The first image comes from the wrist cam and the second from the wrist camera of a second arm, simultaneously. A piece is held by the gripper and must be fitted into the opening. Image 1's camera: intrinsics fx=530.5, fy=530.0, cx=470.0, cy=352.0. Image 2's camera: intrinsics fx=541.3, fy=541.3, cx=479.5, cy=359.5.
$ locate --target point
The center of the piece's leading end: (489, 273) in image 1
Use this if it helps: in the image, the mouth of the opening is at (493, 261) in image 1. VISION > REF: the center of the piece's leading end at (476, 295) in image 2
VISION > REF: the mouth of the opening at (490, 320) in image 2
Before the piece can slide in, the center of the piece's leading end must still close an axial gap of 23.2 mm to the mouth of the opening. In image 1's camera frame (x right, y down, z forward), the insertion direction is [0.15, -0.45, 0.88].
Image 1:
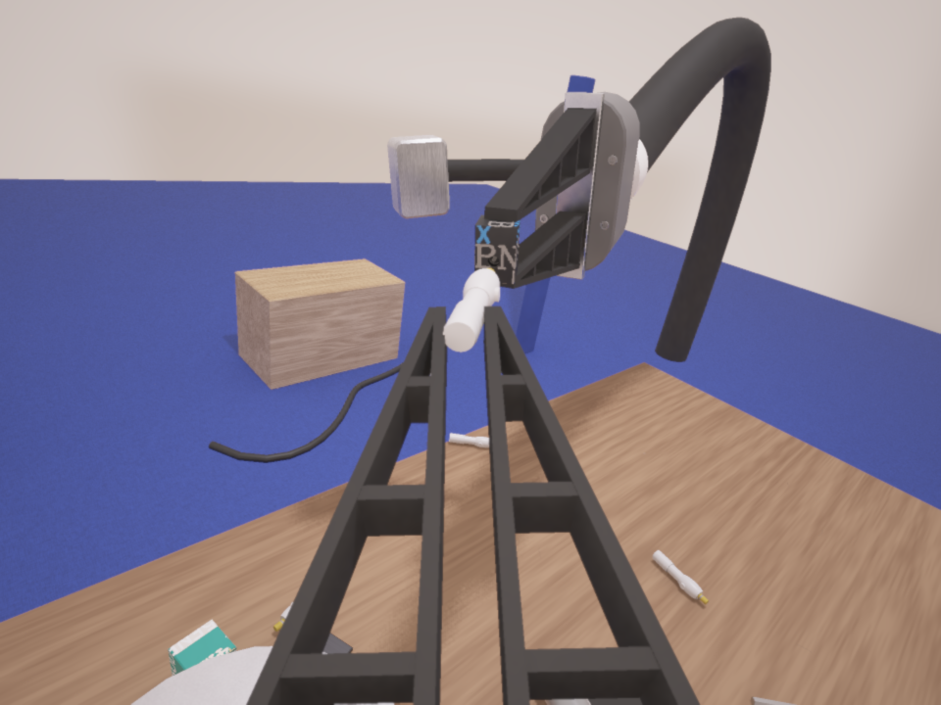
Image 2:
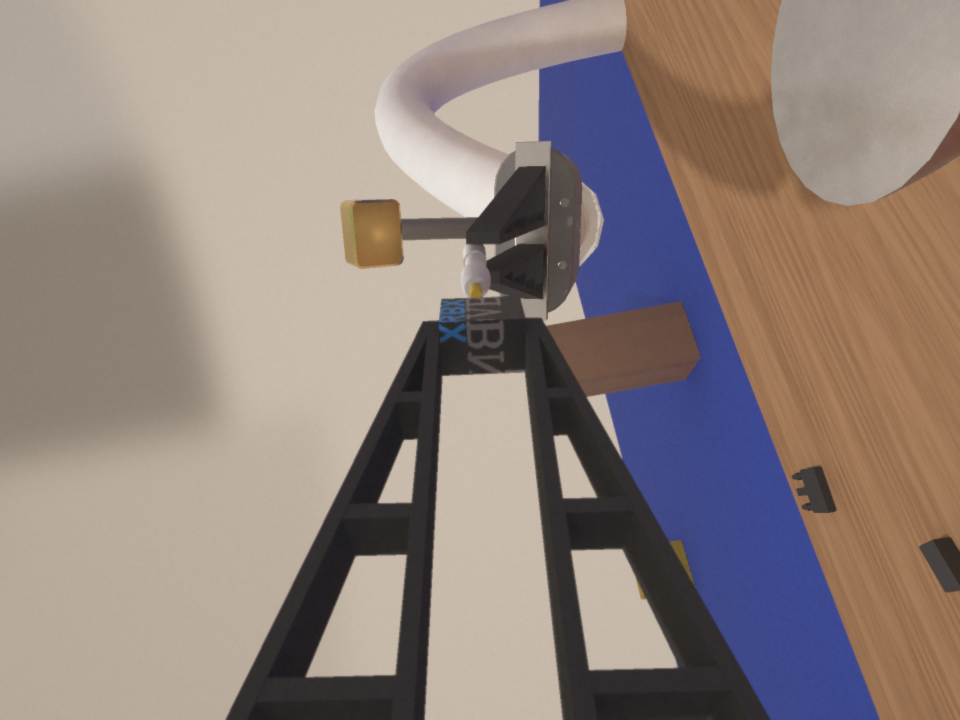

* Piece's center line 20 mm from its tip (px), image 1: (478, 296)
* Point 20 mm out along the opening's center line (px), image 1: (486, 280)
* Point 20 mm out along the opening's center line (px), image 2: (487, 295)
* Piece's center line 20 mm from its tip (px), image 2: (475, 273)
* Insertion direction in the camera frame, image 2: [0.03, 0.45, -0.89]
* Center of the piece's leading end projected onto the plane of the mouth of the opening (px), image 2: (477, 325)
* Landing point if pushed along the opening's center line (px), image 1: (497, 252)

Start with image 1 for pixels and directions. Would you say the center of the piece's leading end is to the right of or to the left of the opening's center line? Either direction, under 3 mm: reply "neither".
neither

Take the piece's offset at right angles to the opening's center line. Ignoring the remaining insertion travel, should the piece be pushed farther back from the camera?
Yes.

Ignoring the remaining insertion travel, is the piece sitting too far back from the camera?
No.

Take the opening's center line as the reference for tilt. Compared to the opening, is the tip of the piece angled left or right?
Right.

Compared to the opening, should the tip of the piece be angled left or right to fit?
Left.

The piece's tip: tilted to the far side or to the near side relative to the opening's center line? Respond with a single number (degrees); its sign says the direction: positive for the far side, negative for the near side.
-1

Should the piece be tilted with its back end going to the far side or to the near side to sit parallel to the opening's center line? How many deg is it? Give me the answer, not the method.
1° to the near side

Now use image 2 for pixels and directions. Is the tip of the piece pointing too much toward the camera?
No

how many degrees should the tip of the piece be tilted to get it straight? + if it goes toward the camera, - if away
+2°
